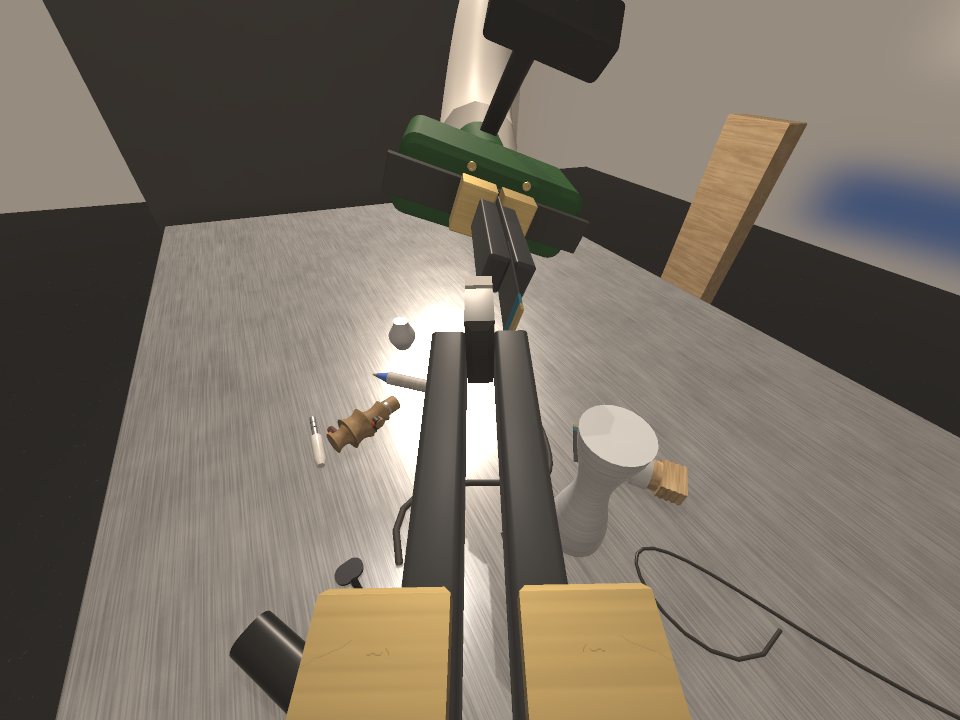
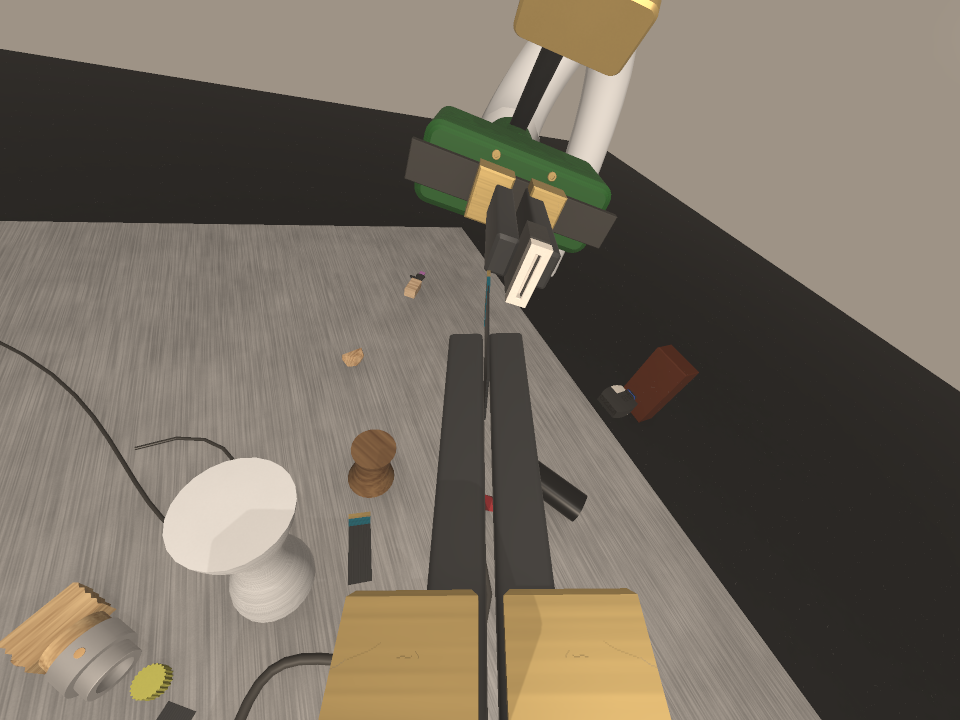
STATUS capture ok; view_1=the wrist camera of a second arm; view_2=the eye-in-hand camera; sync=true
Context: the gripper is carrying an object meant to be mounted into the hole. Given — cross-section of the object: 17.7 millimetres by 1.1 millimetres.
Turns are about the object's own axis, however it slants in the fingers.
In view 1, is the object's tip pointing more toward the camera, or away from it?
Toward
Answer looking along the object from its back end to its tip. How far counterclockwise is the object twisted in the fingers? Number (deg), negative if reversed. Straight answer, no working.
-4
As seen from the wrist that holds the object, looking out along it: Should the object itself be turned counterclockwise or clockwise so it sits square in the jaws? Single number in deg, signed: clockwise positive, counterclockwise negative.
-4
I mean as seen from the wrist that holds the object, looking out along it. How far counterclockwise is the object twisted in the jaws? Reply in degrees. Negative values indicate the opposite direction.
-4
